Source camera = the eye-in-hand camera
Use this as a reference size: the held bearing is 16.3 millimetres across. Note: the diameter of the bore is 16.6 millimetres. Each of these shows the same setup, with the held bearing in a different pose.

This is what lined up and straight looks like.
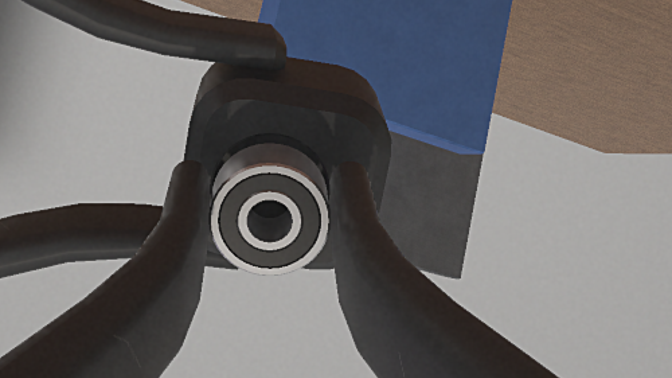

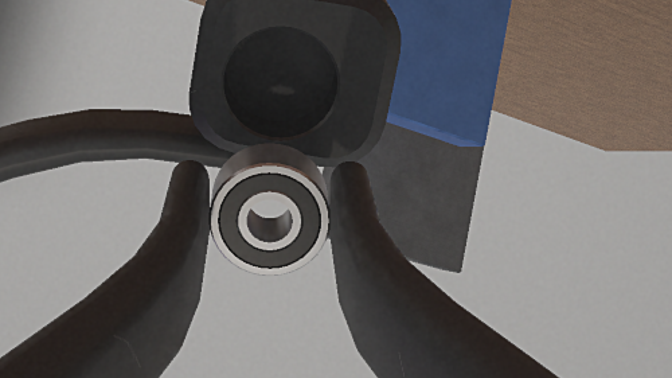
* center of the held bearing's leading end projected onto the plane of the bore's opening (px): (269, 178)

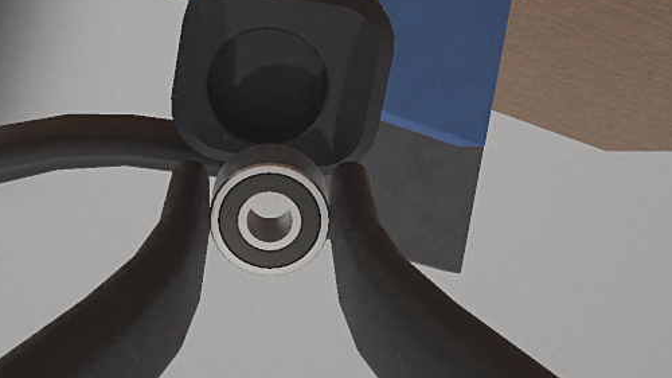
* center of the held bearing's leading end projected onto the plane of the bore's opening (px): (269, 197)

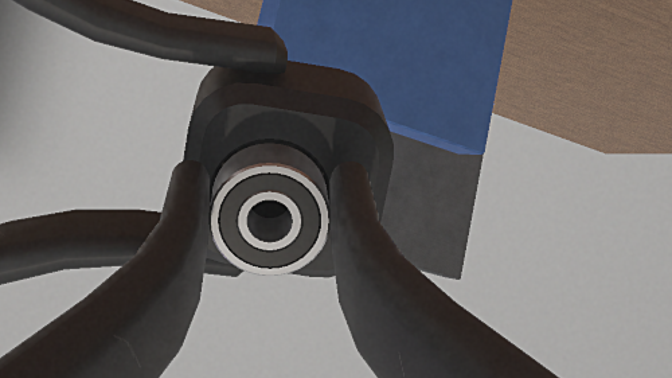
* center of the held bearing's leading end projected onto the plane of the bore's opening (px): (269, 197)

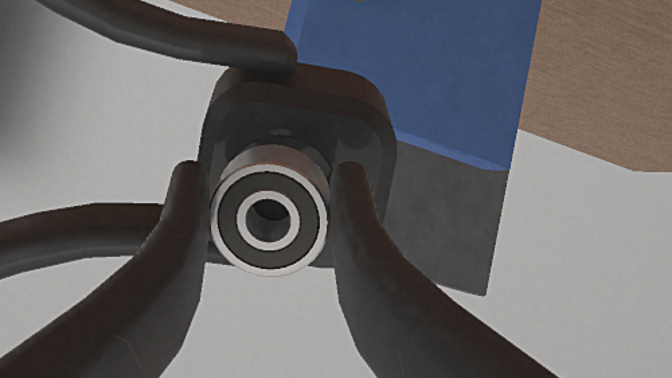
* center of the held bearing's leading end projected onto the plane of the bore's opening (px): (274, 179)

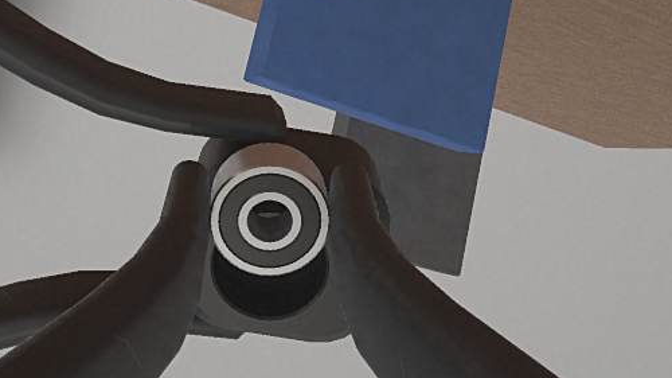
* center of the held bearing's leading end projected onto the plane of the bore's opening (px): (268, 193)

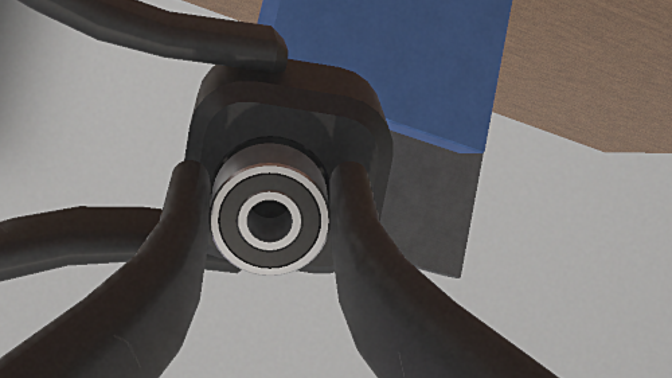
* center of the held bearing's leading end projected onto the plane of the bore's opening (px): (269, 193)

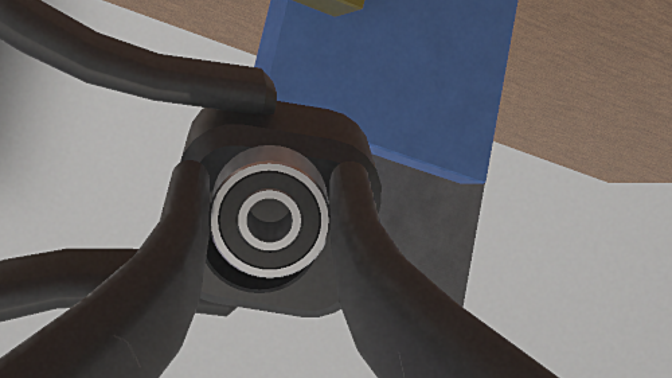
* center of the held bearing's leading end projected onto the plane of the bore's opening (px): (269, 199)
